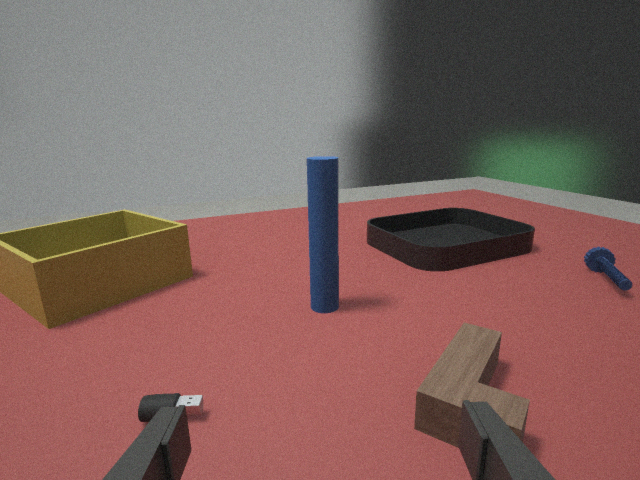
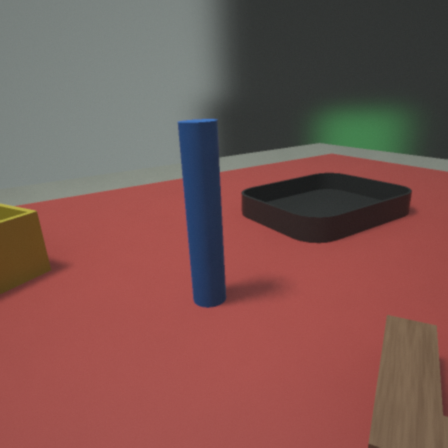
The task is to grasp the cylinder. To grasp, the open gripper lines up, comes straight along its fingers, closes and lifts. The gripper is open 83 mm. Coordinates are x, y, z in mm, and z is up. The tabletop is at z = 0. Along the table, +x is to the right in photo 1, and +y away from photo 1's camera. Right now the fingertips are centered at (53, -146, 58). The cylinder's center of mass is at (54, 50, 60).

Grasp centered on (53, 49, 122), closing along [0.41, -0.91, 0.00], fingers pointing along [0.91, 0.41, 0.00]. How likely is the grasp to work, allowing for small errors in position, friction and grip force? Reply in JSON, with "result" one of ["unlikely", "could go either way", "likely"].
{"result": "could go either way"}
